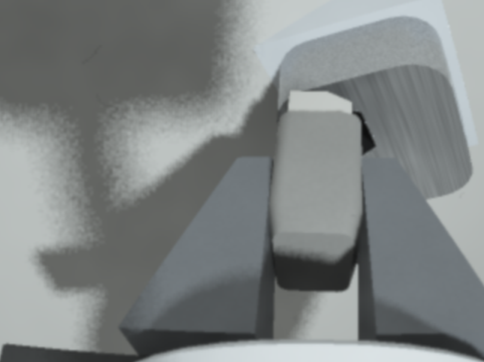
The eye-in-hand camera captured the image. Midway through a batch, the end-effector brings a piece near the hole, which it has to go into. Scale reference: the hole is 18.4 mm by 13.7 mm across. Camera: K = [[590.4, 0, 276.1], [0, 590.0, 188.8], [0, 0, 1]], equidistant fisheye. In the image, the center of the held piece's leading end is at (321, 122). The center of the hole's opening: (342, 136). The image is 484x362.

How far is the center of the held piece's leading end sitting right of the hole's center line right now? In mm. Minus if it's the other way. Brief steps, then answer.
Tip at (321, 122), hole at (342, 136)
Gap along the axis ≈ 3.5 mm
Pushed straight in, it lands at (321, 111)
Its miss has a component of 20.8 px left
Scale that way ≈ 4.23 px/mm
Offset = 20.8 / 4.23 = 4.9 mm
Final answer: -4.9

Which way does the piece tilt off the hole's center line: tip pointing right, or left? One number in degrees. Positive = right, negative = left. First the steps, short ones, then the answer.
Tip at (321, 122)
30 mm back along its center line: (315, 225)
If it were straight, that would be at (320, 233)
The difference has a component of 4.6 px left
At about 5.16 px/mm, that's 4.6 / 5.16 = 0.9 mm
Its tail end leans asin(0.9 / 30) = 2° that way, so its tip points right
Final answer: 2

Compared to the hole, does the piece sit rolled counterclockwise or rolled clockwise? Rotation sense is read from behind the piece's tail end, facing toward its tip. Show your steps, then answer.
Across its tip, its midline runs from (291, 121) to (350, 123)
Matched to the hole, that would run from (293, 129) to (349, 115)
So it's rolled about 20° clockwise
Final answer: Clockwise

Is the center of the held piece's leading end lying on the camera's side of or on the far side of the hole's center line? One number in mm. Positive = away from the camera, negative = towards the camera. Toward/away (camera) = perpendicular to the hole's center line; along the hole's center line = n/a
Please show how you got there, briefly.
Tip at (321, 122), hole at (342, 136)
Gap along the axis ≈ 3.5 mm
Pushed straight in, it lands at (321, 111)
Its miss has a component of 24.5 px towards the camera
Scale that way ≈ 2.92 px/mm
Offset = 24.5 / 2.92 = 8.4 mm
Final answer: -8.4

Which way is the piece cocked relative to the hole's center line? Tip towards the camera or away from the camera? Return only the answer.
Away

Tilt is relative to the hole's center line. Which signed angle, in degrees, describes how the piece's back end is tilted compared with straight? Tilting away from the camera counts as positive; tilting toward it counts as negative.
-5°
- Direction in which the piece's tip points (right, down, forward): [0.09, -0.73, 0.67]
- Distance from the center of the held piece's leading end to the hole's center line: 9.7 mm
